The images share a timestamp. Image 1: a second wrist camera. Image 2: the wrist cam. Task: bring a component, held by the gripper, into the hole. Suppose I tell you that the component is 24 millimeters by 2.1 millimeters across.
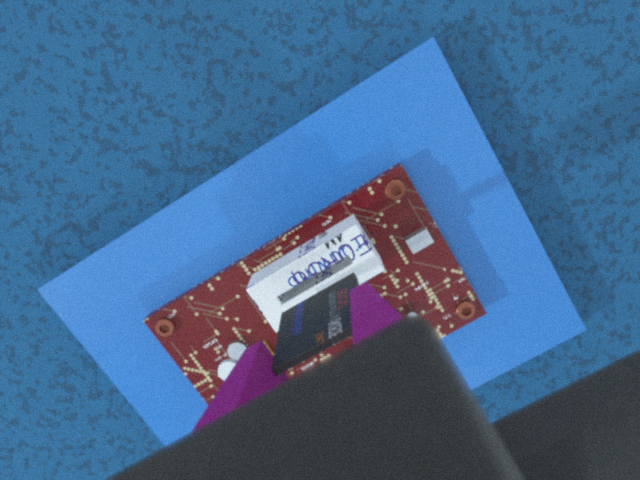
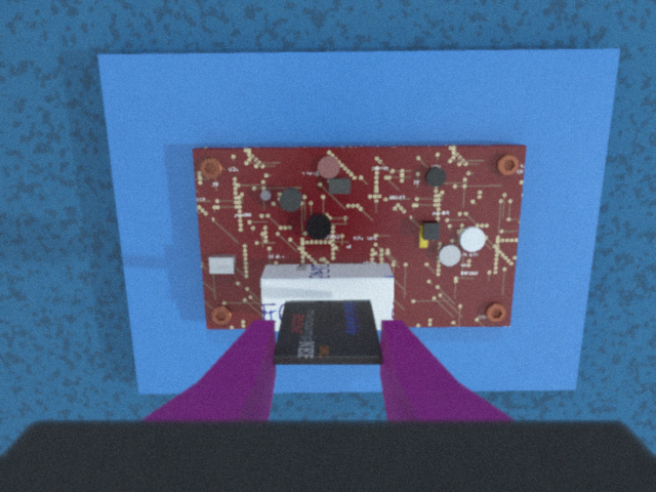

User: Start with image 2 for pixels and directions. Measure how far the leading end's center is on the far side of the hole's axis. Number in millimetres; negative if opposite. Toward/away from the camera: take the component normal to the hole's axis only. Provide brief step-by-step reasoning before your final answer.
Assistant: Image 2: leading end at [328, 305], hole at [327, 305]
Image 1: leading end at [319, 295], hole at [315, 280]
Let g be the gap along the axis, d the offset away from image 2's camera, and s the offset to the right in image 2
s ≈ 0.1 mm
In image 2 it looks 0.1 mm out along the axis: 0.37 g + 0.93 d = 0.1
In image 1 it looks 4.2 mm out along the axis: 0.34 g - 0.79 d + 0.51 s = 4.2
Solving: g = 6.5 mm, d = -2.5 mm
Answer: -2.5
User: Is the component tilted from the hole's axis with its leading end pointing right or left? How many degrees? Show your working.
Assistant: Leading end at [328, 305]
30 mm back along its center line: [328, 356]
If it were straight, that would be at [328, 356]
The difference has a component of 0.0 px right
At about 4.5 px/mm, that's 0.0 / 4.5 = 0.0 mm
Its rear end leans asin(0.0 / 30) = 0° that way
Answer: 0°
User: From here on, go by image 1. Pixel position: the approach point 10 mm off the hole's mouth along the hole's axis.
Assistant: [314, 292]
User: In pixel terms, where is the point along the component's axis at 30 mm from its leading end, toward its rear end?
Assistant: [318, 344]
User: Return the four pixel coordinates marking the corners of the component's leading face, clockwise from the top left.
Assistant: [281, 312], [353, 271], [357, 277], [285, 318]
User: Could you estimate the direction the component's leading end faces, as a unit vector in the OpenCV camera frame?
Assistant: [0.00, -0.27, 0.96]
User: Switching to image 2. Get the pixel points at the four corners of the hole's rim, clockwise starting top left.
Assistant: [284, 301], [370, 300], [370, 309], [285, 310]
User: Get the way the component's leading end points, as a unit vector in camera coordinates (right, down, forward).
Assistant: [0.00, -0.27, 0.96]
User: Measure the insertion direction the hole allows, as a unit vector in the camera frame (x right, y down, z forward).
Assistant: [0.00, -0.27, 0.96]
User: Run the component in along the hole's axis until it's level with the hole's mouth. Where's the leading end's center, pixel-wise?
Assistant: [328, 297]
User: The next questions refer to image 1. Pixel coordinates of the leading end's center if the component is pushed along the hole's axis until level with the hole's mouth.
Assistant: [319, 287]
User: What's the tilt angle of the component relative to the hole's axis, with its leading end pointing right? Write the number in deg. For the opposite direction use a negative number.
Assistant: 0
